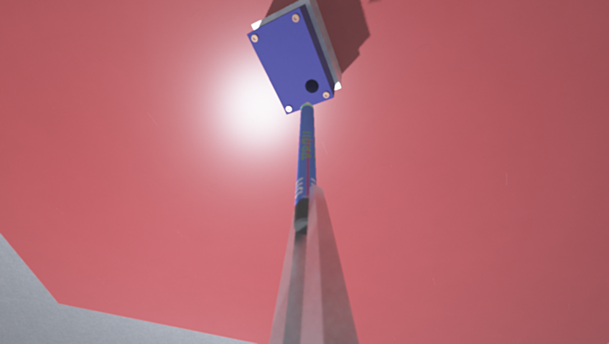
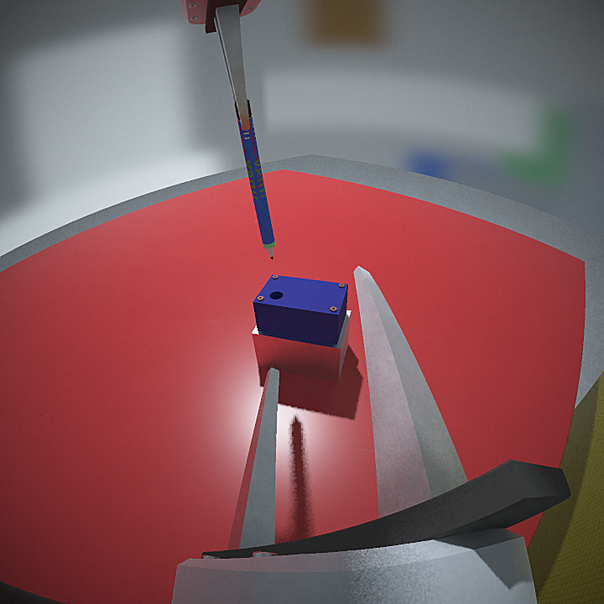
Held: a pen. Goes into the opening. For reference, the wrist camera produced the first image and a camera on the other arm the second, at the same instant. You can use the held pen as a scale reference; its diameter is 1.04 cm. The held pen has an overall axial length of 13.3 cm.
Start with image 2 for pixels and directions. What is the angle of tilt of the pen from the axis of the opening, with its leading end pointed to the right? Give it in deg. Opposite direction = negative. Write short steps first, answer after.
Leading end at (272, 259)
50 mm back along its center line: (261, 205)
If it were straight, that would be at (267, 203)
The difference has a component of 6.3 px to the left
At about 1.28 px/mm, that's 6.3 / 1.28 = 4.9 mm
Its rear end leans asin(4.9 / 50) = 6° that way, so its leading end points to the right
Answer: 6
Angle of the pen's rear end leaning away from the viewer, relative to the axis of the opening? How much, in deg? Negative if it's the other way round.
-4
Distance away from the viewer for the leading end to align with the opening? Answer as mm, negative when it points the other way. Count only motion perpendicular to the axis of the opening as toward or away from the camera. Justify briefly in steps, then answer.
Image 2: leading end at (272, 259), opening at (276, 295)
Image 1: leading end at (307, 102), opening at (311, 86)
Let g be the gap along the axis, d the offset away from image 2's camera, and s the offset to the right in image 2
s ≈ -0.7 mm
In image 2 it looks 31.0 mm out along the axis: 0.83 g + 0.56 d = 31.0
In image 1 it looks 12.8 mm out along the axis: 0.34 g + 0.85 d - 0.4 s = 12.8
Solving: g = 37.5 mm, d = -0.3 mm
Answer: 0.3
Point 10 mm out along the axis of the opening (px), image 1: (310, 90)
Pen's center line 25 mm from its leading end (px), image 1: (307, 115)
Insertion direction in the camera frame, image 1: [0.14, -0.58, 0.80]
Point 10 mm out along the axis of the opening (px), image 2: (275, 286)
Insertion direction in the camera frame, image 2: [0.02, 0.81, 0.58]
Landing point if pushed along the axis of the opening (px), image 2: (275, 295)
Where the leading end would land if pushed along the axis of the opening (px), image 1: (312, 86)
